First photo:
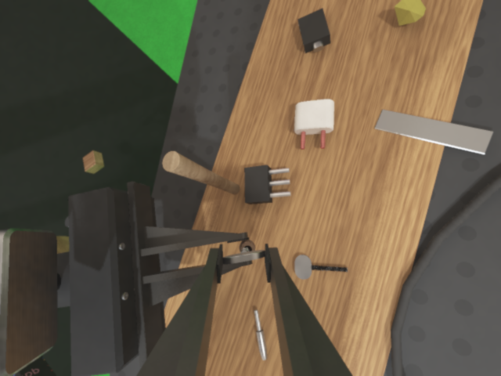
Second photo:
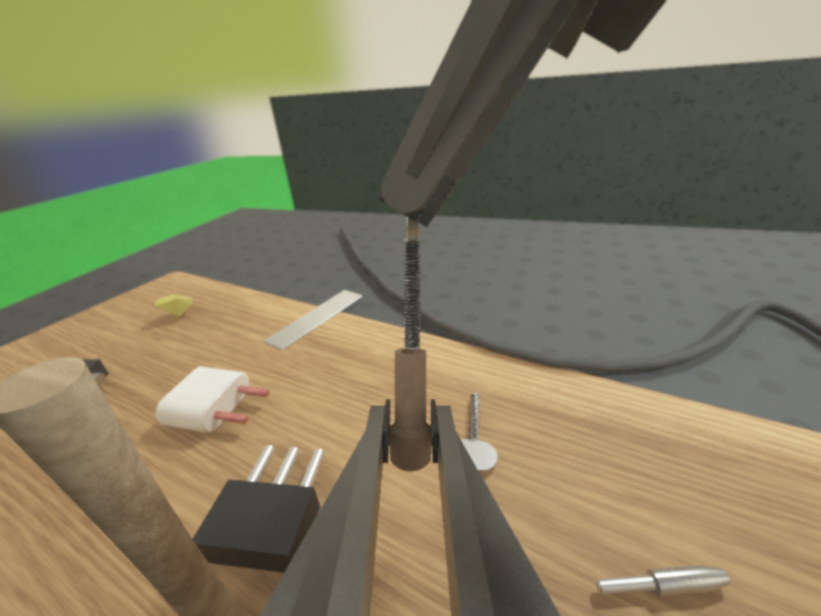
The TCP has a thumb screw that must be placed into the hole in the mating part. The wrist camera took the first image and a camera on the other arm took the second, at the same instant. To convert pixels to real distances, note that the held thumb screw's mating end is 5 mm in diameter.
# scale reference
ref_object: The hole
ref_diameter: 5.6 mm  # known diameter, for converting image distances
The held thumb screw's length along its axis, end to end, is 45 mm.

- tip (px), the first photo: x=245, y=251
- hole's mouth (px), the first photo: x=247, y=249
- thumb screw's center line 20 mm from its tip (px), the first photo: x=244, y=253
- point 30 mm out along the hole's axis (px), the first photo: x=248, y=253
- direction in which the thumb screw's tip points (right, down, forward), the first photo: [0.00, 0.20, 0.98]
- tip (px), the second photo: x=412, y=347
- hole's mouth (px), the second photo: x=410, y=351
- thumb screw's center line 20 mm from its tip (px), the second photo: x=412, y=278
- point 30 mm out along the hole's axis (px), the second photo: x=410, y=248
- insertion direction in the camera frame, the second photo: [0.00, 0.99, 0.15]
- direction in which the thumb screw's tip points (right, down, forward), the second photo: [0.00, 0.98, 0.18]
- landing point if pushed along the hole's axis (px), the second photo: x=412, y=353
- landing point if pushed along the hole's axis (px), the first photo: x=245, y=250

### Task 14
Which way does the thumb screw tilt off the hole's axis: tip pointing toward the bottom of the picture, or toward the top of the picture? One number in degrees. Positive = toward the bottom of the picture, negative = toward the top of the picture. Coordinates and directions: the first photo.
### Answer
0

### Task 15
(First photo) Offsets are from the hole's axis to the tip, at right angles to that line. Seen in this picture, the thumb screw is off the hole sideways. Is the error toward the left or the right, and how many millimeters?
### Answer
Toward the left, 1.5 mm

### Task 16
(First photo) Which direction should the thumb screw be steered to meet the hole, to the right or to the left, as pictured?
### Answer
It should be steered to the right.

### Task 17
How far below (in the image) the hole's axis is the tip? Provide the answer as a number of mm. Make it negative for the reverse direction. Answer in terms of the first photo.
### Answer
0.7
